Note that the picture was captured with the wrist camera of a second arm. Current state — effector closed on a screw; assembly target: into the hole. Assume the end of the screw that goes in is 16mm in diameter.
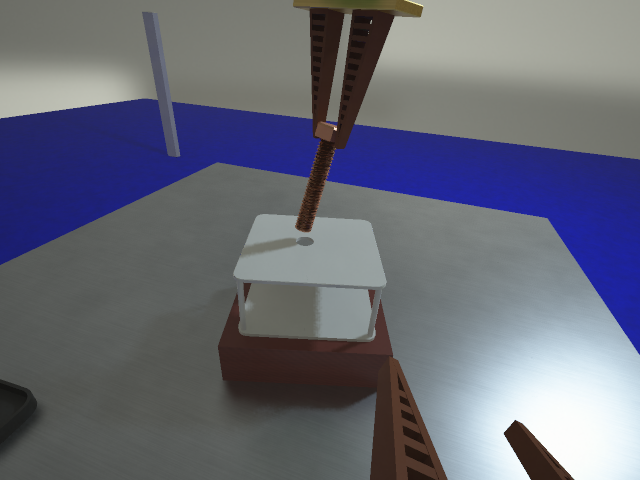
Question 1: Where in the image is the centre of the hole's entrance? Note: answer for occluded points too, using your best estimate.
[304, 241]
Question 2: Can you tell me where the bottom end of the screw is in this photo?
[302, 228]
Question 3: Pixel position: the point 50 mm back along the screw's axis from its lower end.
[318, 177]
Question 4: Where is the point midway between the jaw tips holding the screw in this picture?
[328, 142]
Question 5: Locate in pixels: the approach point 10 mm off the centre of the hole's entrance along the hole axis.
[305, 231]
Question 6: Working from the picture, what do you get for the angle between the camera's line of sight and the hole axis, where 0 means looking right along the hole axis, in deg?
59°
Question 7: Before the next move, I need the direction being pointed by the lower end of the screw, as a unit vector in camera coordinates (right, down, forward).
[-0.28, 0.87, 0.40]
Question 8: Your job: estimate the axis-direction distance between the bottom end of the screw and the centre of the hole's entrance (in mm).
11.6 mm
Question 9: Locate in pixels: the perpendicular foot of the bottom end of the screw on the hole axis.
[305, 230]
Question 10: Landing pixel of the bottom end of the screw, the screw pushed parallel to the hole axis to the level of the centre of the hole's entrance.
[302, 239]
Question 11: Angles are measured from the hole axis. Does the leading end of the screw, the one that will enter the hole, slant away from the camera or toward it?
toward
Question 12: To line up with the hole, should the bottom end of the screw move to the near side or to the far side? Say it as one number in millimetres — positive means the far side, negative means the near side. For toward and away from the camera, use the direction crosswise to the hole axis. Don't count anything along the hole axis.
-2.7
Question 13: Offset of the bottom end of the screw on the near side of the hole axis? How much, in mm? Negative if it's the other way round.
-2.7
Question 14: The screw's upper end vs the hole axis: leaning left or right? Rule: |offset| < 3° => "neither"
right
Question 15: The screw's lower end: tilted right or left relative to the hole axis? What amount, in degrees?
left, 13°
